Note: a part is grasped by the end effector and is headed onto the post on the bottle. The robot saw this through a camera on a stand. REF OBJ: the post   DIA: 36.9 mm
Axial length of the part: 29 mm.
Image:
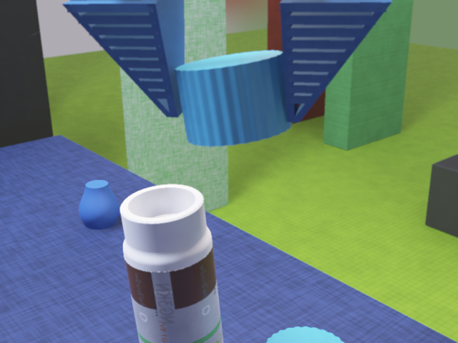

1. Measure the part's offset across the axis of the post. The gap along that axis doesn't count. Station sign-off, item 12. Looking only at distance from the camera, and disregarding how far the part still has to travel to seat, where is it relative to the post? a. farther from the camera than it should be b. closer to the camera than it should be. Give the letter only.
b
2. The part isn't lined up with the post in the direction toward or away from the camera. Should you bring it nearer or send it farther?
Farther
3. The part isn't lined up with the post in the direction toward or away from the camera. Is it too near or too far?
Too near
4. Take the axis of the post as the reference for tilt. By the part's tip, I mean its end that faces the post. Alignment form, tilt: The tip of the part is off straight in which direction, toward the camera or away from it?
The tip is off straight by 8° toward the camera.
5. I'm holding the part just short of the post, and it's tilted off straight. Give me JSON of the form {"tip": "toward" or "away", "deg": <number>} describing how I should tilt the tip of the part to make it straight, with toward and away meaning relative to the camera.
{"tip": "away", "deg": 8}
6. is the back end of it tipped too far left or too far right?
left
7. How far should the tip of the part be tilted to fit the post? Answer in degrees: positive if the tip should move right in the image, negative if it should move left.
-3°
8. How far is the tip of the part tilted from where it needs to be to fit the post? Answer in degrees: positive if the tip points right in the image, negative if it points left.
+3°
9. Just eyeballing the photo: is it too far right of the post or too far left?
It's too far right.
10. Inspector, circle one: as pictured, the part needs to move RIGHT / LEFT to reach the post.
Left
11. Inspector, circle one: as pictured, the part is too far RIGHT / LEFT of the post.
Right
